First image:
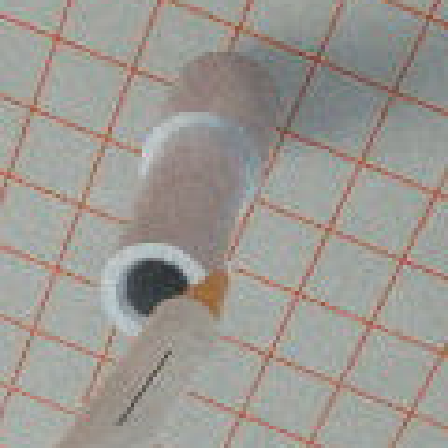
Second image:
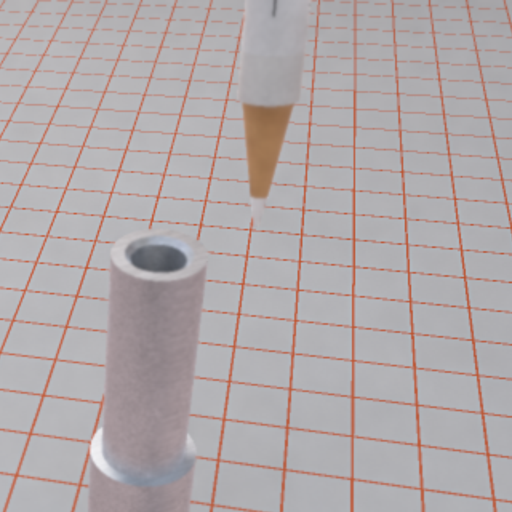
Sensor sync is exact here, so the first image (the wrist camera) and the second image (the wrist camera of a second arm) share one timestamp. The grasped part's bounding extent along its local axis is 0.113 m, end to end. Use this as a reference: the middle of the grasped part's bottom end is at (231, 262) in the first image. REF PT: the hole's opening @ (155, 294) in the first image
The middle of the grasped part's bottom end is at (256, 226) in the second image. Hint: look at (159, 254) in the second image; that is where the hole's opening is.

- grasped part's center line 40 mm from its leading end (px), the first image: (116, 428)
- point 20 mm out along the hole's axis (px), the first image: (127, 371)
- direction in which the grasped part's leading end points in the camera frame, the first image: [0.33, -0.41, 0.85]
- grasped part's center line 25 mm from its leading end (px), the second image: (273, 42)
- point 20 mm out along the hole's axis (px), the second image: (169, 133)
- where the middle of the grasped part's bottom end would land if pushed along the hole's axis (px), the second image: (247, 287)
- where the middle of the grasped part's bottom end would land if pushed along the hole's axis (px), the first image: (242, 226)
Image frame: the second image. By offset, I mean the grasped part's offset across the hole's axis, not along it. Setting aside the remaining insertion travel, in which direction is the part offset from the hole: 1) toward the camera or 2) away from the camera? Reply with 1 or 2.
1
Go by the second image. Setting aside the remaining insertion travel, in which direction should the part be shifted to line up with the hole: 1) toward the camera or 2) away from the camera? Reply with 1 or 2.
2
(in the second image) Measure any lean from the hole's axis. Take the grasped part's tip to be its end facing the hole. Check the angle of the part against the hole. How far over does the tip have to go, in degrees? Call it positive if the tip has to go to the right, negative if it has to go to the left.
-2°
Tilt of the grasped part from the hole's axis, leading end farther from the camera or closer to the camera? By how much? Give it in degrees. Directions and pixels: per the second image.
closer, 9°
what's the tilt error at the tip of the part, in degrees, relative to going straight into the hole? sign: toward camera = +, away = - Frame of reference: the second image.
+9°
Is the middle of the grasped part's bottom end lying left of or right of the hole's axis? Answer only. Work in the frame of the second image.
right
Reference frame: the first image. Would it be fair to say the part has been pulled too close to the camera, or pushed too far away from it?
pulled
